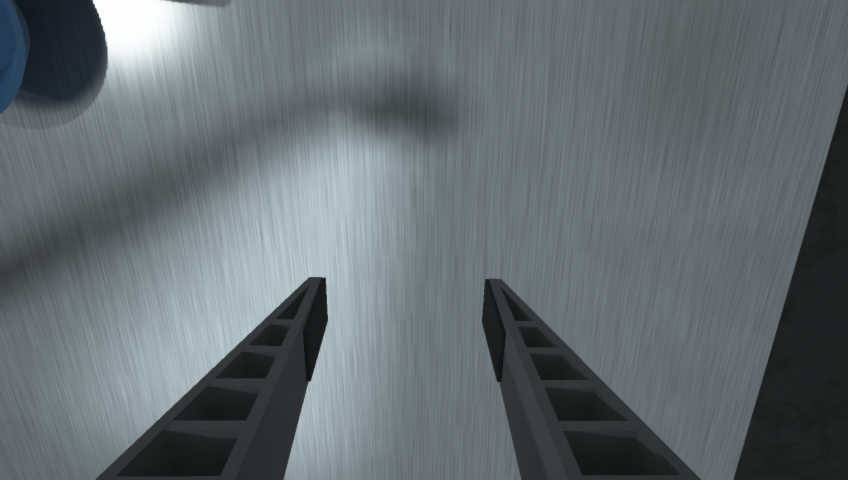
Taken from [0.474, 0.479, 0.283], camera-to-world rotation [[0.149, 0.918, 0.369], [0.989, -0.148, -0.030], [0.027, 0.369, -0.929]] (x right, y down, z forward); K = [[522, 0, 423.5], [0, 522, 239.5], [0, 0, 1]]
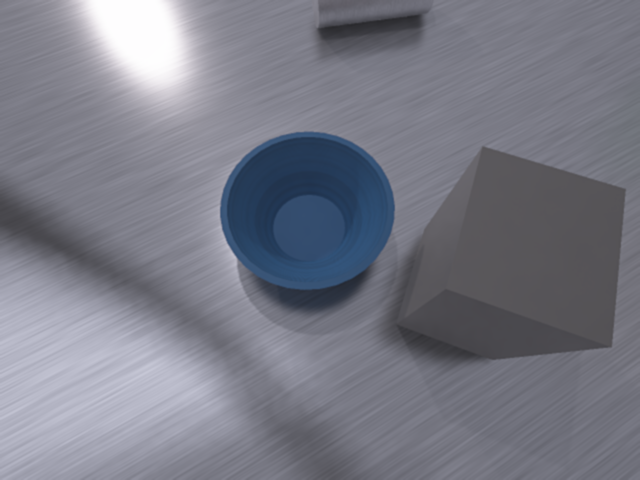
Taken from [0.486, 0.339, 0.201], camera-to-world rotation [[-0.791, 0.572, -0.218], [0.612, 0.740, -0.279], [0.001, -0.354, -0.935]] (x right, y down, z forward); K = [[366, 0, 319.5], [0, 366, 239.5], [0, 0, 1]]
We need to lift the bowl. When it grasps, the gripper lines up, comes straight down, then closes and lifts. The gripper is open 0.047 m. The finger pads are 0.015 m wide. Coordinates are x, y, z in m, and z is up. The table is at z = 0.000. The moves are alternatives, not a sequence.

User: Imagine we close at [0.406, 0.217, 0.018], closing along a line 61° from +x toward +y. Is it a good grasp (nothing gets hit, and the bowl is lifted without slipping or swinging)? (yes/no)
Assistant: no

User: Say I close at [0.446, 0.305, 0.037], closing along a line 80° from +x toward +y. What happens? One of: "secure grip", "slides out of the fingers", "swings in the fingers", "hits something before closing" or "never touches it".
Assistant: never touches it

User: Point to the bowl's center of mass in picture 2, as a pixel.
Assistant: [308, 218]
